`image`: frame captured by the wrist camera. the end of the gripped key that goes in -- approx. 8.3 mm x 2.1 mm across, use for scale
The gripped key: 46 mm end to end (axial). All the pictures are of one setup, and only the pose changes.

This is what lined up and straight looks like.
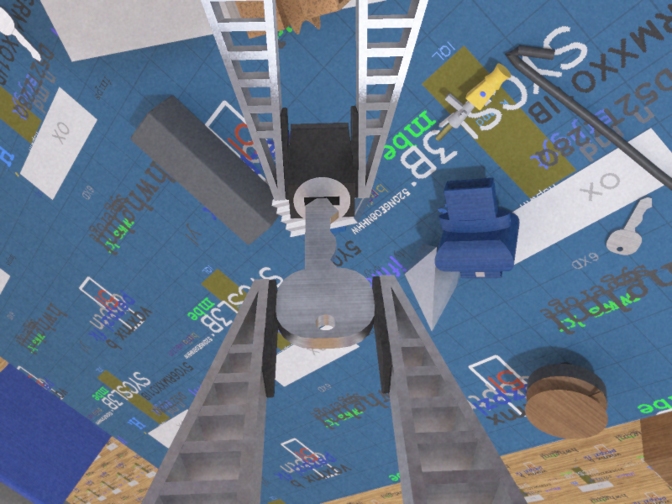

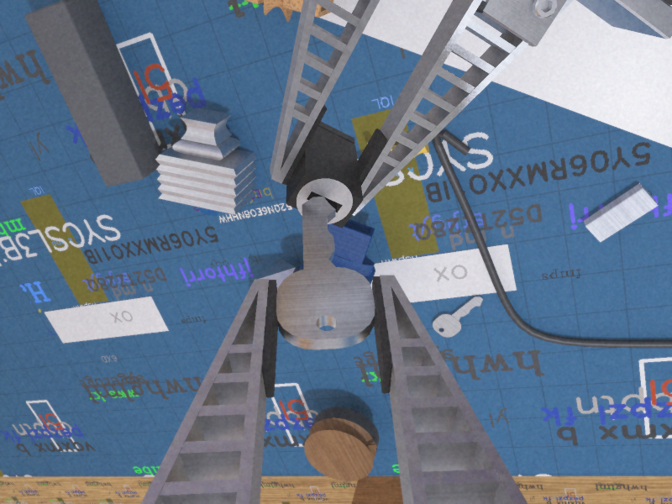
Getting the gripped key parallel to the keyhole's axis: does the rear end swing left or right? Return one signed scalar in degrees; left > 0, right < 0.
1

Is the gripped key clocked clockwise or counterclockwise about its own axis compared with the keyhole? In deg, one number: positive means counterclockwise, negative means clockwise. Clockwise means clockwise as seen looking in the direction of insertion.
31

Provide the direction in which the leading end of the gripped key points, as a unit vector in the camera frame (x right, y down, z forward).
[-0.06, -0.66, 0.75]

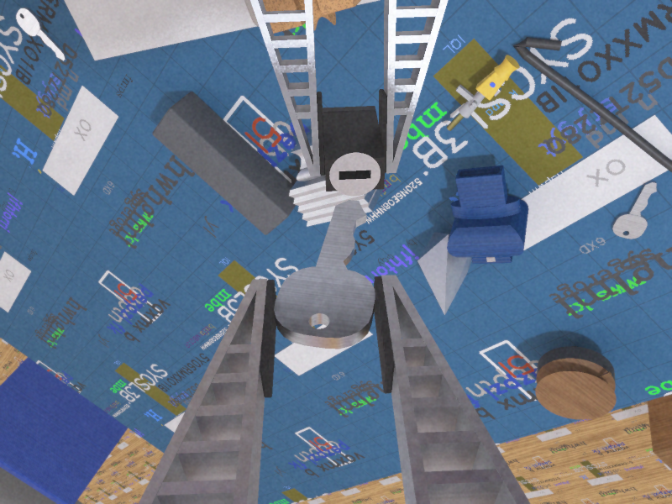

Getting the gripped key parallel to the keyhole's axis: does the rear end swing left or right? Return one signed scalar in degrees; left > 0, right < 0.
-13

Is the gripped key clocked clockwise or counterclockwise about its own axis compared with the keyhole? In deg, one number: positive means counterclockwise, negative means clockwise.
-1

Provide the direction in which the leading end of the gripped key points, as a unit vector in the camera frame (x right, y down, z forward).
[0.18, -0.63, 0.75]

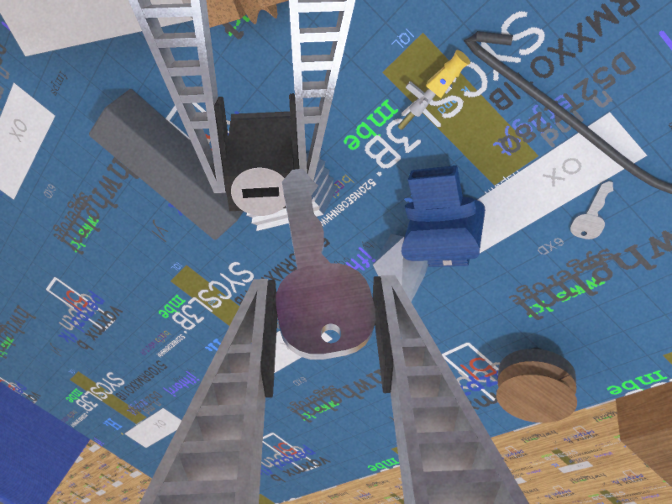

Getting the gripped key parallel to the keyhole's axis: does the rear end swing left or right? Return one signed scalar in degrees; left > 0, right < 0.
8

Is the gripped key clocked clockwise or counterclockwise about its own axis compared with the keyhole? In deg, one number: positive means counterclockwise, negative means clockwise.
0

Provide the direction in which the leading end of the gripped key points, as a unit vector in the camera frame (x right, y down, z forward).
[-0.19, -0.85, 0.49]
